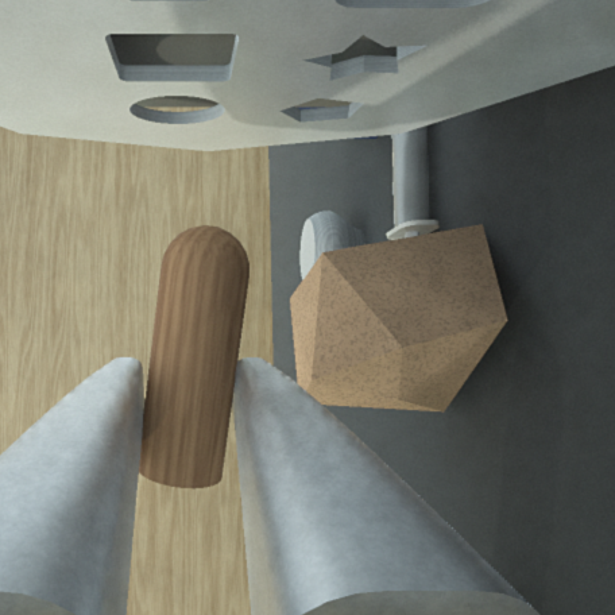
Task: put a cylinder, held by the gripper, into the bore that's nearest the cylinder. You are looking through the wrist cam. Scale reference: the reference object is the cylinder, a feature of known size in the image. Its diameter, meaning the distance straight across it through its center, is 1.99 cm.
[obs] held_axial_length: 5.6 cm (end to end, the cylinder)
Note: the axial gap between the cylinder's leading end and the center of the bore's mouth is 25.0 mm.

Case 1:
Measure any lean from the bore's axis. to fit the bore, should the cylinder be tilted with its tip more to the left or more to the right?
left

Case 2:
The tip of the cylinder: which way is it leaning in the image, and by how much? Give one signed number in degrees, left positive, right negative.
-7.2°
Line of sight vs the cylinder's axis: 84.5 degrees
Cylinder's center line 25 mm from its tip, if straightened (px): (210, 338)
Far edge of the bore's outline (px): (178, 124)
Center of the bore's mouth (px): (177, 111)
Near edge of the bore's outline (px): (175, 95)
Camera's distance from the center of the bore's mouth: 12.8 cm
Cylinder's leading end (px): (210, 226)
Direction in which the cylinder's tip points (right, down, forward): [0.12, -0.99, -0.10]
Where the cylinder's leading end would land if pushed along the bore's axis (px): (211, 109)
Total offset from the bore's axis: 7.5 mm
